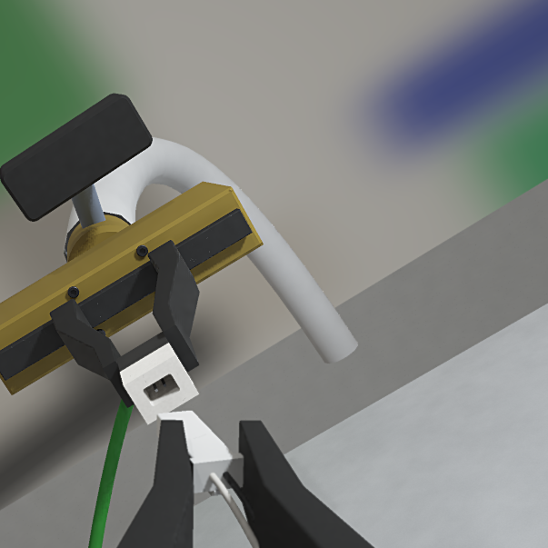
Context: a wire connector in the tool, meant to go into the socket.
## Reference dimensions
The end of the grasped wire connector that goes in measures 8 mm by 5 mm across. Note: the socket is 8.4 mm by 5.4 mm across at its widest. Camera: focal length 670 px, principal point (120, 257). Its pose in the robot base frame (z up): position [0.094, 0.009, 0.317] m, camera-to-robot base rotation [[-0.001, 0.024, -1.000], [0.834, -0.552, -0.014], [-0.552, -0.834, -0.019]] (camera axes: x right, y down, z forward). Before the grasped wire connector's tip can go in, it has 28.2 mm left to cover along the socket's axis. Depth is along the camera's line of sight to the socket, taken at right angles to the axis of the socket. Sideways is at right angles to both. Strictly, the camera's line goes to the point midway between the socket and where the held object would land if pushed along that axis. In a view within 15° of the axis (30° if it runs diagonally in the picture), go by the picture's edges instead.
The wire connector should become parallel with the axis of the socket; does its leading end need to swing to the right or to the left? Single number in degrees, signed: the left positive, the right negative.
-9
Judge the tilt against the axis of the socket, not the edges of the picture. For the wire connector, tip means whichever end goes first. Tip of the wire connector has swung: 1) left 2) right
1
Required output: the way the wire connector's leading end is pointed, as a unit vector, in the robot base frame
[-0.96, -0.14, 0.22]
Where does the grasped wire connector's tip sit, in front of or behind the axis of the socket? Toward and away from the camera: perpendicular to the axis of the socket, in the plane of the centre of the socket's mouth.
In front
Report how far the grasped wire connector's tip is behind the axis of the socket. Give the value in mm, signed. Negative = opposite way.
-3.2
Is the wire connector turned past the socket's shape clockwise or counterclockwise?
clockwise
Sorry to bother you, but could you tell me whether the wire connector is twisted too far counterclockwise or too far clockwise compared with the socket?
Clockwise
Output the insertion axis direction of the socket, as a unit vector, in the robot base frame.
[-0.99, 0.00, 0.15]
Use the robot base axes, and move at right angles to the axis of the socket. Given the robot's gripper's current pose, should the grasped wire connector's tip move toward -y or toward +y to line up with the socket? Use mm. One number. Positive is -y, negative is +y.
+0.5
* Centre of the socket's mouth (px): (161, 389)
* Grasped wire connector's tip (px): (174, 422)
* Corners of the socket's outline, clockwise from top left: (142, 389), (170, 372), (180, 390), (152, 407)
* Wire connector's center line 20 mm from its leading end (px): (209, 463)
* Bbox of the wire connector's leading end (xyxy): [156, 409, 192, 436]
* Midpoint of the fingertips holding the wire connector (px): (210, 454)
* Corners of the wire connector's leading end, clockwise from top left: (156, 413), (192, 409), (192, 432), (156, 436)
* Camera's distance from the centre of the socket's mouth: 17.3 cm
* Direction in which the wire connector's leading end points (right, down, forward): [-0.24, -0.13, 0.96]
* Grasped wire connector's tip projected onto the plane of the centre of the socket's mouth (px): (156, 379)
